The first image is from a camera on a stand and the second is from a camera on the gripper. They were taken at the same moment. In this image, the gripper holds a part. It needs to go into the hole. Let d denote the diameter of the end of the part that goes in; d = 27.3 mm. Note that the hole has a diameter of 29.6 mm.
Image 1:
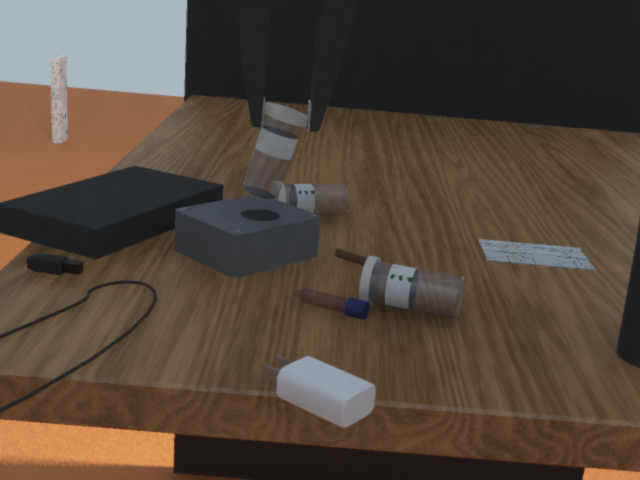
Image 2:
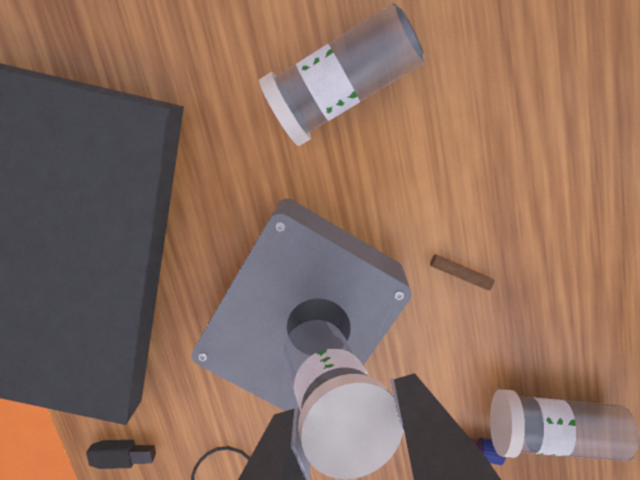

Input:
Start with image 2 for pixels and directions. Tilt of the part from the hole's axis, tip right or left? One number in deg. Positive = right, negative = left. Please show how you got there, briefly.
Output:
Tip at (314, 349)
50 mm back along its center line: (342, 409)
If it were straight, that would be at (307, 422)
The difference has a component of 34.0 px right
At about 2.98 px/mm, that's 34.0 / 2.98 = 11.4 mm
Its back end leans asin(11.4 / 50) = 13° that way, so its tip points left
So: -13
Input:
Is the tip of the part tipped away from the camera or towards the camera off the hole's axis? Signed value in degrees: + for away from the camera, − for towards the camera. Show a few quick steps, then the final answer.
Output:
Tip at (314, 349)
50 mm back along its center line: (342, 409)
If it were straight, that would be at (307, 422)
The difference has a component of 14.0 px towards the camera
At about 2.56 px/mm, that's 14.0 / 2.56 = 5.5 mm
Its back end leans asin(5.5 / 50) = 6° that way, so its tip points away from the camera
So: 6
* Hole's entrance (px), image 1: (260, 215)
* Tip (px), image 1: (259, 192)
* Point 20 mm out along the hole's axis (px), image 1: (262, 188)
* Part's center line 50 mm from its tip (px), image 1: (281, 128)
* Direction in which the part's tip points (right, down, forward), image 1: [-0.33, 0.90, 0.27]
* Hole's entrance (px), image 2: (318, 328)
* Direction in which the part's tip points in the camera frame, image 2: [-0.20, -0.20, 0.96]
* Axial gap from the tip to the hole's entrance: 17.5 mm
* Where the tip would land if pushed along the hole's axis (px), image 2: (316, 330)
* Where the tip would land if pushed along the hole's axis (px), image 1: (258, 215)
